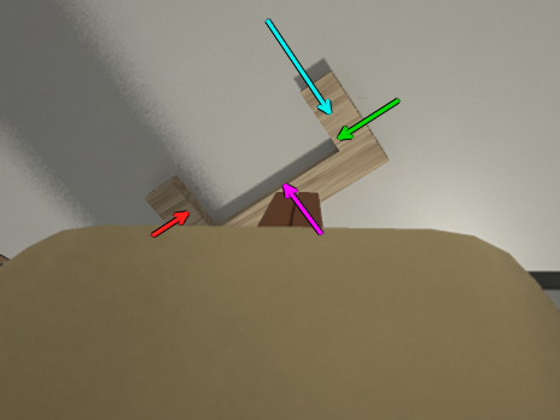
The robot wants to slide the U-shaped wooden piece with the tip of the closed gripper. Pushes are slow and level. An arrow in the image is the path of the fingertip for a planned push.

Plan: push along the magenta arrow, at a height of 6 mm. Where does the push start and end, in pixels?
From [320, 232] to [285, 185]

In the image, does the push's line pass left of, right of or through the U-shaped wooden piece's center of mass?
Right of it

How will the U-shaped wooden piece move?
It slides, and turns counterclockwise by about 15° (seen from above).
